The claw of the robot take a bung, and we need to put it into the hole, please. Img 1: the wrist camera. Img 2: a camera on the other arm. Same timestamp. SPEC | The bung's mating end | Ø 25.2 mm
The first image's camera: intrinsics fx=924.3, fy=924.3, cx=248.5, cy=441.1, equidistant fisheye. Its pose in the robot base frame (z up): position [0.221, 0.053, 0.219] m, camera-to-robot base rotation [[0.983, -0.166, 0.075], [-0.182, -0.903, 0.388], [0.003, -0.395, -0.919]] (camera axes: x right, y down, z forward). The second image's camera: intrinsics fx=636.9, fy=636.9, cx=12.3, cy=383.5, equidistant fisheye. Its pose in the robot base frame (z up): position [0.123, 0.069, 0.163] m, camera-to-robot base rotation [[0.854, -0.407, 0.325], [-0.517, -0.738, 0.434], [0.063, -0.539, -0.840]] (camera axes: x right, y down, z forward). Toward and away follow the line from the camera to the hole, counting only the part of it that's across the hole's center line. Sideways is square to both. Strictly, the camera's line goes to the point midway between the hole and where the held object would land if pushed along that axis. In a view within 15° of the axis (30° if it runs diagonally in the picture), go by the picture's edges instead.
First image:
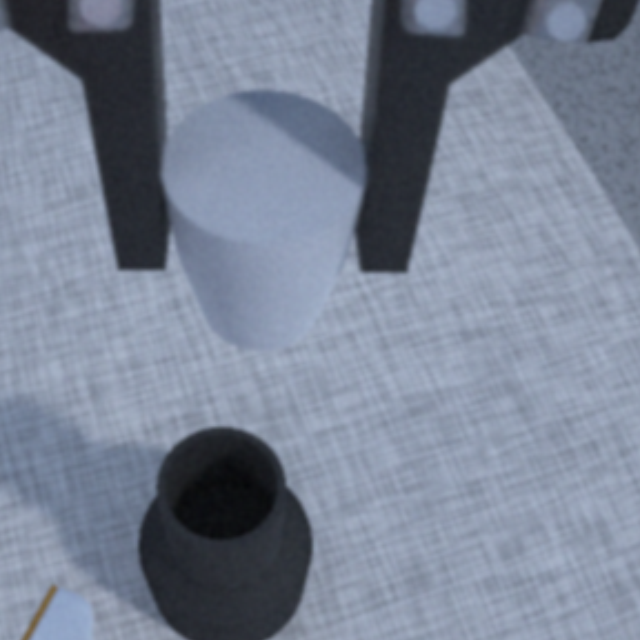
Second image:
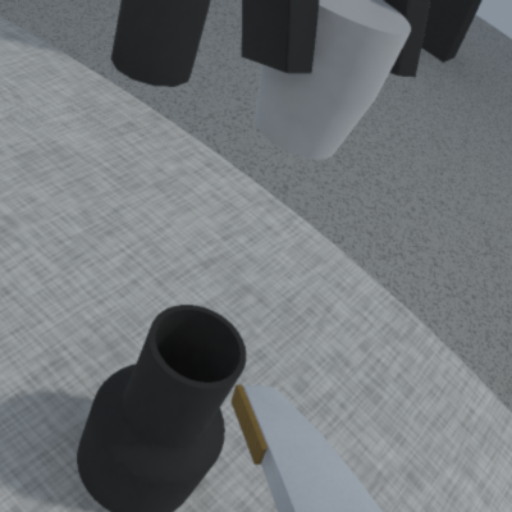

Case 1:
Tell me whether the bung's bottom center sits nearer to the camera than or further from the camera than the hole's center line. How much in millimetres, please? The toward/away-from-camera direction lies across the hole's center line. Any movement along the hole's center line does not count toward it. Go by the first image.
further, 6.4 mm

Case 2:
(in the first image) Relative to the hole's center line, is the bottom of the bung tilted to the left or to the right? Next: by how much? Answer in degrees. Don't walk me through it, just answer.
0°

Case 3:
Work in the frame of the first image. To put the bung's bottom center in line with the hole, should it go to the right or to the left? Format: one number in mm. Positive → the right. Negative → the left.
-8.0

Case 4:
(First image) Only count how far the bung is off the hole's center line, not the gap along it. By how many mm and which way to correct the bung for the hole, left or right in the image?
8.0 mm left

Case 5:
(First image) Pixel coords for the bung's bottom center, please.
[260, 298]

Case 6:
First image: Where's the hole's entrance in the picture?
[221, 486]

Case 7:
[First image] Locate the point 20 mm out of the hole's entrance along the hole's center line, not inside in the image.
[218, 451]

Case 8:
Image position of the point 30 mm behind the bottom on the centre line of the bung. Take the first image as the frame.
[263, 179]

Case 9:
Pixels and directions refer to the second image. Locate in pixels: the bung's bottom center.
[295, 131]

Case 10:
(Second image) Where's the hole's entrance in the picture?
[198, 344]

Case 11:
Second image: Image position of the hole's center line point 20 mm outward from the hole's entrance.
[220, 299]

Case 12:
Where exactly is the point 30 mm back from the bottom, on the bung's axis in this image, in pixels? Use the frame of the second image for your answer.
[342, 14]

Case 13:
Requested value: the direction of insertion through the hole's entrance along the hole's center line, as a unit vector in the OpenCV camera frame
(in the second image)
[-0.06, 0.54, 0.84]

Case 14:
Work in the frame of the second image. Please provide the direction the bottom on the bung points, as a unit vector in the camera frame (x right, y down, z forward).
[-0.06, 0.54, 0.84]

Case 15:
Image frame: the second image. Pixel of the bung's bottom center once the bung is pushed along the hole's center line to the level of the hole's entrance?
[209, 320]

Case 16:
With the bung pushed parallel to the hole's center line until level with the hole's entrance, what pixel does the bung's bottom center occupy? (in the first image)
[256, 458]

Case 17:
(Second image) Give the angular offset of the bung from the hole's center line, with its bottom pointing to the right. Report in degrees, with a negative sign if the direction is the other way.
0
